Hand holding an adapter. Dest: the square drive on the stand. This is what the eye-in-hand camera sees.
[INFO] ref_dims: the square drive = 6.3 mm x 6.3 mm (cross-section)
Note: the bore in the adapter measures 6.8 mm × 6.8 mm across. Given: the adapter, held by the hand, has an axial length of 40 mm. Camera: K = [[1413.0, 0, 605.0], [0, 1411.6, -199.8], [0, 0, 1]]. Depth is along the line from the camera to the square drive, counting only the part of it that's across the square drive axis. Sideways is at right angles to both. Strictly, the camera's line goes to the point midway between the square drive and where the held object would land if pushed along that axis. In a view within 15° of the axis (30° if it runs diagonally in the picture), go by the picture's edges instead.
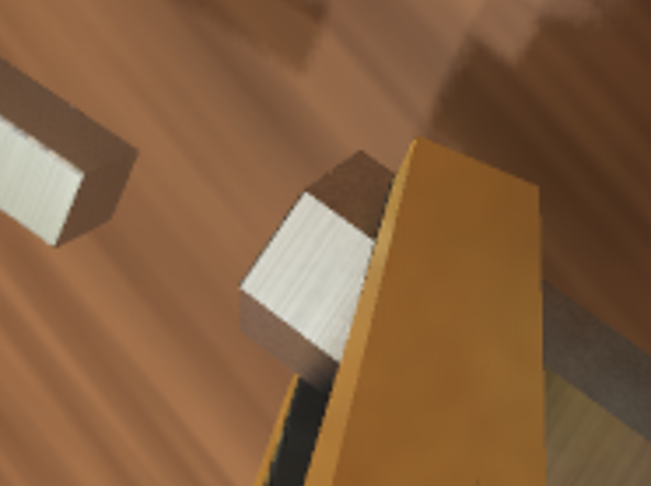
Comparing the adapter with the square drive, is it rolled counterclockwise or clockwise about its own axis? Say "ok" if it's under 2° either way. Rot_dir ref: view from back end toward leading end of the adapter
clockwise
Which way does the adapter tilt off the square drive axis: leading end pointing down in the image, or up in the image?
up
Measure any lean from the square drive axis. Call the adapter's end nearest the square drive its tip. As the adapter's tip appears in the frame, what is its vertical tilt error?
Tip tilted up
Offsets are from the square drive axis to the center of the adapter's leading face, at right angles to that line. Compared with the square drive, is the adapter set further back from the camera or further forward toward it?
Further back
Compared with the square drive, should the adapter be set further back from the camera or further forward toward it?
Further forward
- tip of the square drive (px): (97, 198)
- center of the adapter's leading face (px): (298, 236)
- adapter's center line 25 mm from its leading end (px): (580, 445)
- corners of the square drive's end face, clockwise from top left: (83, 175), (140, 148), (111, 219), (52, 250)
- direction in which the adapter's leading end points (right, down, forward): [-0.83, -0.50, 0.25]
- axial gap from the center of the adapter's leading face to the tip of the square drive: 13 mm
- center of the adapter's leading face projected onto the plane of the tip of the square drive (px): (160, 144)
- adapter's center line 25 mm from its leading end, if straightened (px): (588, 430)
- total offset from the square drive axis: 6 mm
